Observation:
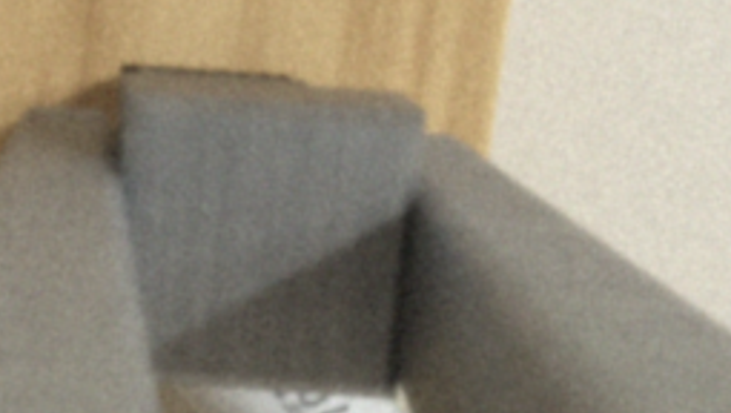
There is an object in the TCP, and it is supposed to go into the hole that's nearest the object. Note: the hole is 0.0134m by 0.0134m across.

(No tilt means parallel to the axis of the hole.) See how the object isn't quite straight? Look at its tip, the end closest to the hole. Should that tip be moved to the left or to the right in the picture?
Right
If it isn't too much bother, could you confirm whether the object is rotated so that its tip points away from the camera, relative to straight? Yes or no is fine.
Yes
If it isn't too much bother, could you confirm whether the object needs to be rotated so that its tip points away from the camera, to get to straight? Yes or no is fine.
No
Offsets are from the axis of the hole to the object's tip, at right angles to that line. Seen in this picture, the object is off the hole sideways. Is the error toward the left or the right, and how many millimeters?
Toward the right, 1.1 mm
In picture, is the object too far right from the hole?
Yes
